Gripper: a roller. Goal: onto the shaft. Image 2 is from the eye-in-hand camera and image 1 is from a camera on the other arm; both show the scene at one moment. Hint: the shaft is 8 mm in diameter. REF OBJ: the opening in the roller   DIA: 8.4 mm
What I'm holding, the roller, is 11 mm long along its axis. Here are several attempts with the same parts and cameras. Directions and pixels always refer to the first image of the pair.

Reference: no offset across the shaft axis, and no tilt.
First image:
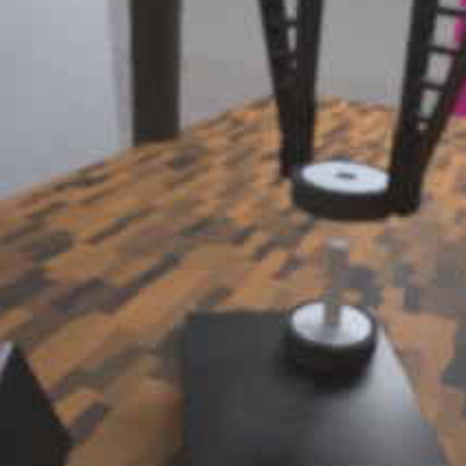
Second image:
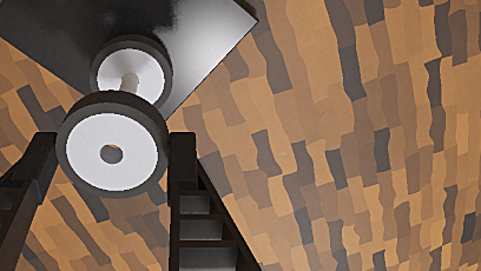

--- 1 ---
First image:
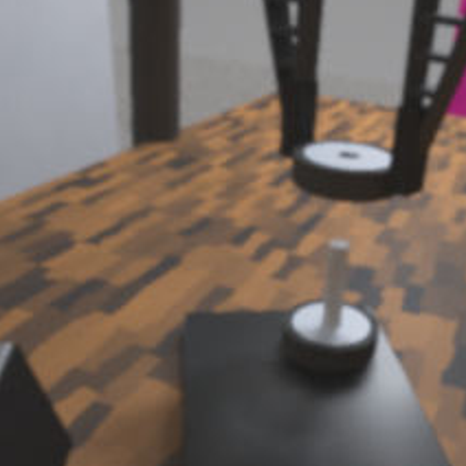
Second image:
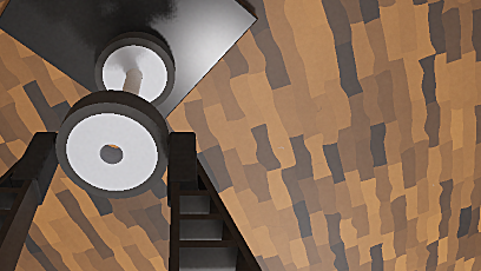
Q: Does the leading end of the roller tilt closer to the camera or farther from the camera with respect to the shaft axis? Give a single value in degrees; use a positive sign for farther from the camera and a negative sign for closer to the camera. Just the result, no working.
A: 0
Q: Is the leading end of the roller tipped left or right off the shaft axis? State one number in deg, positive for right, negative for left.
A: 0
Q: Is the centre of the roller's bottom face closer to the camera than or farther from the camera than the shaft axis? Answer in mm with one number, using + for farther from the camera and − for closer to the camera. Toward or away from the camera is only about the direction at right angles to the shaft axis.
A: -2
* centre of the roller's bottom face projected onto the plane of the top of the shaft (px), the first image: (339, 245)

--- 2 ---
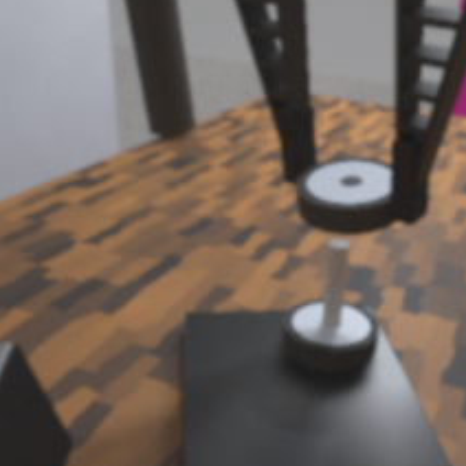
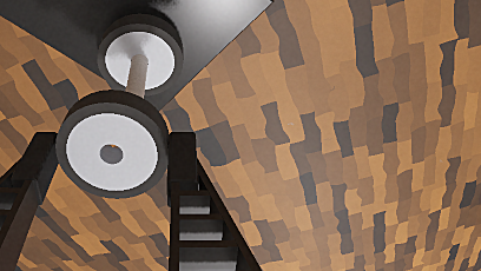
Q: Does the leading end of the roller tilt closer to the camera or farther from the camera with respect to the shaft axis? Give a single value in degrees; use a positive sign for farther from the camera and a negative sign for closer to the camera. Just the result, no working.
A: 9
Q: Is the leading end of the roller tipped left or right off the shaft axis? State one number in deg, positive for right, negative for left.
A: 7
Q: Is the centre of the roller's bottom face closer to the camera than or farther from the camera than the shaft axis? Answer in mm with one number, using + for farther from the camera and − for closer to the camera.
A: -3
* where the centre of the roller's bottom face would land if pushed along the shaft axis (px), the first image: (347, 248)

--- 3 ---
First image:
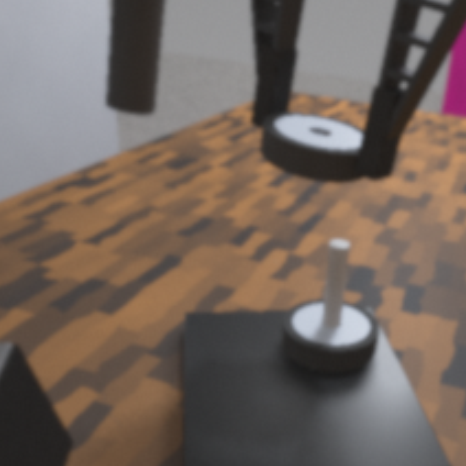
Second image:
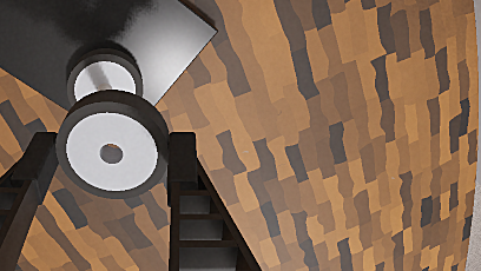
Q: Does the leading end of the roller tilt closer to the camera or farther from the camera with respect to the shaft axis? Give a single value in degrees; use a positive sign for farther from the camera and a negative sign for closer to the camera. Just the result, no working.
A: 3
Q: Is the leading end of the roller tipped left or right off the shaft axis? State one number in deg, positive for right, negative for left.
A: -6
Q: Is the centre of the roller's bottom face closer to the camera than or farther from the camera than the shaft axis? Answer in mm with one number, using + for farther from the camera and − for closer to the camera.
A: -2
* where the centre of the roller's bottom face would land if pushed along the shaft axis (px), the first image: (308, 243)

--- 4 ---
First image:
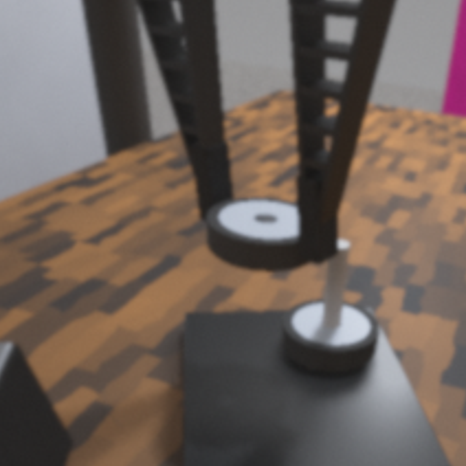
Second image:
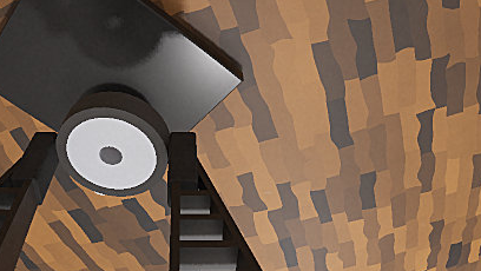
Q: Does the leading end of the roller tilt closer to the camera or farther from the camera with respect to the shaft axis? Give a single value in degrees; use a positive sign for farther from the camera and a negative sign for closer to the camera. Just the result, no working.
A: 1
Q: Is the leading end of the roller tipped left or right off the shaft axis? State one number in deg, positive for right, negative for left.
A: -1
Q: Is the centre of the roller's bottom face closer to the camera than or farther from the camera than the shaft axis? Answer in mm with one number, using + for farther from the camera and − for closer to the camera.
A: -17
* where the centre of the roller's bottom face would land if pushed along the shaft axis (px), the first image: (263, 257)

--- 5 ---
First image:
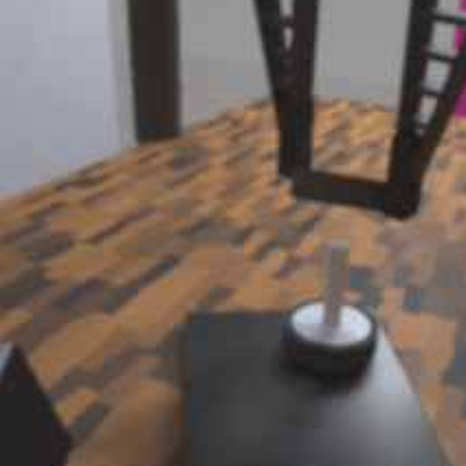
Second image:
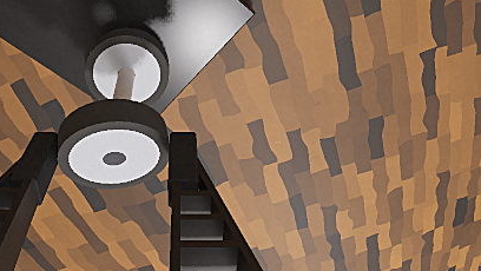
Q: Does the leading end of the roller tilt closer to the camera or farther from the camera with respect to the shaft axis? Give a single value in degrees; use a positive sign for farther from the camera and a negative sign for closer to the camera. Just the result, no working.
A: -19
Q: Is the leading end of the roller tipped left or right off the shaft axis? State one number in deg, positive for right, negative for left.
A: -3
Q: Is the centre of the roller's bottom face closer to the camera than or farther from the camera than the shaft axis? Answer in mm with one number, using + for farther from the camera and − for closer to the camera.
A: -2
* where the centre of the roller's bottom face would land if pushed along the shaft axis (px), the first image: (338, 245)
